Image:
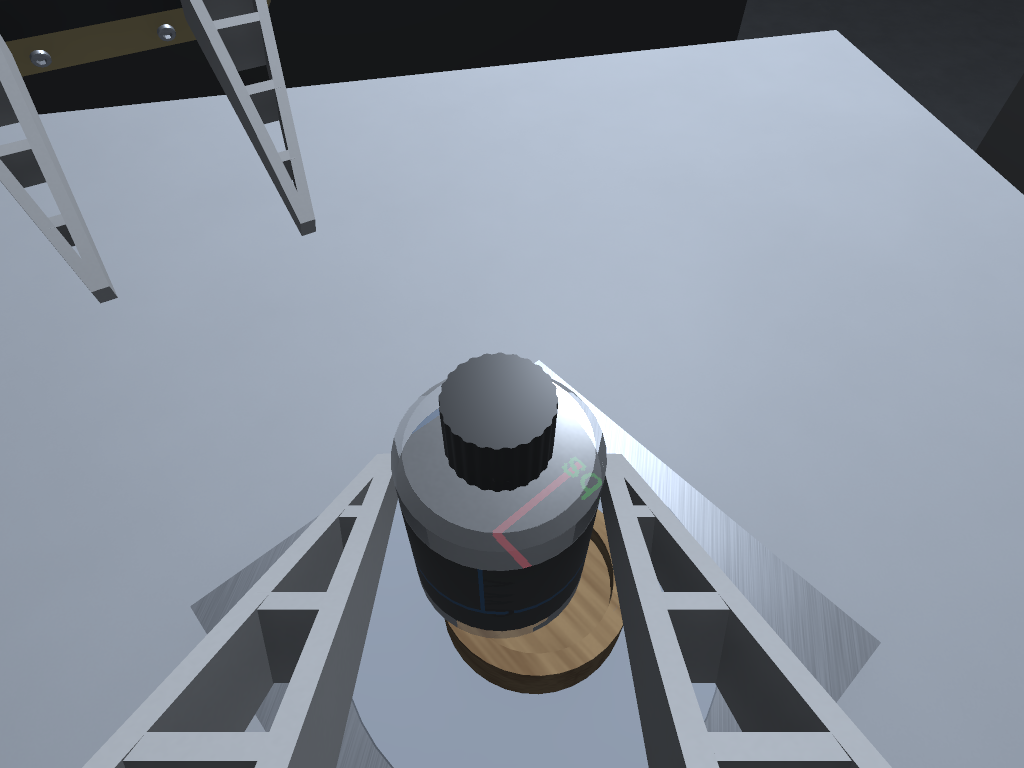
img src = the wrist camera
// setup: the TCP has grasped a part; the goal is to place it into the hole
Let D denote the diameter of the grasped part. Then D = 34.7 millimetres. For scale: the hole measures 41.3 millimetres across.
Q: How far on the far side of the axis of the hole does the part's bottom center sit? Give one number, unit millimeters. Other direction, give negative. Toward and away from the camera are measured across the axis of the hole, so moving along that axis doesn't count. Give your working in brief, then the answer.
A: Bottom at (500, 557), hole at (535, 572)
Gap along the axis ≈ 34.2 mm
Pushed straight in, it lands at (502, 612)
Its miss has a component of 41.6 px to the near side
Scale that way ≈ 3.8 px/mm
Offset = 41.6 / 3.8 = 10.9 mm
Answer: -10.9

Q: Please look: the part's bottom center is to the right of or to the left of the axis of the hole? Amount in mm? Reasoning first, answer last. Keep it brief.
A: Bottom at (500, 557), hole at (535, 572)
Gap along the axis ≈ 34.2 mm
Pushed straight in, it lands at (502, 612)
Its miss has a component of 31.9 px left
Scale that way ≈ 3.87 px/mm
Offset = 31.9 / 3.87 = 8.2 mm
Answer: 8.2 mm left

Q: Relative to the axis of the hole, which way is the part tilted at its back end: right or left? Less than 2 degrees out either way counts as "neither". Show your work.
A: Bottom at (500, 557)
50 mm back along its center line: (498, 425)
If it were straight, that would be at (495, 424)
The difference has a component of 3.1 px right
At about 6.54 px/mm, that's 3.1 / 6.54 = 0.5 mm
Its back end leans asin(0.5 / 50) = 1° that way, so its bottom points left
Answer: neither

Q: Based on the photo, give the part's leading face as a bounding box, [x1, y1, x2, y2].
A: [427, 493, 571, 631]

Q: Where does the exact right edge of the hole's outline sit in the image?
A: (613, 574)

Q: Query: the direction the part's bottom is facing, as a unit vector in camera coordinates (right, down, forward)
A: [-0.01, 0.61, 0.79]

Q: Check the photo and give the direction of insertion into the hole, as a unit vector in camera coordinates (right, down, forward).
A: [0.00, 0.62, 0.79]
